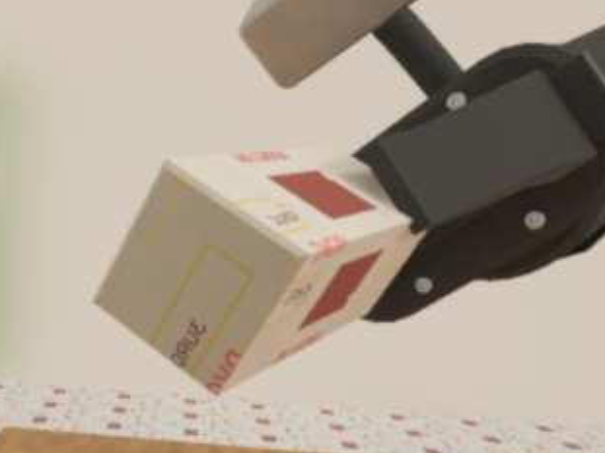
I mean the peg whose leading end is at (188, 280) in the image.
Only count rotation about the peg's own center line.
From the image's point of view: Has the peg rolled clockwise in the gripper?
no
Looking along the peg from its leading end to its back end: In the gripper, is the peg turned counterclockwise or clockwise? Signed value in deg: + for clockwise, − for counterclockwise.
-24
